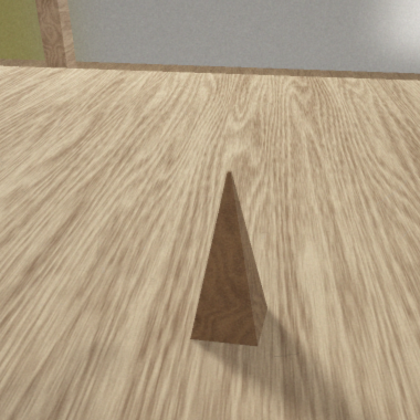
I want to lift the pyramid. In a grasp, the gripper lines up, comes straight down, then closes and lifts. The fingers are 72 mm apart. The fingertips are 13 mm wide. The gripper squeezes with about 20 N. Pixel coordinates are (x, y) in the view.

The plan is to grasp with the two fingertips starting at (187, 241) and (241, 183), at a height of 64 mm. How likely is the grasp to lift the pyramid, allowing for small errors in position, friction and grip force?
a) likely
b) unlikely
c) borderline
a
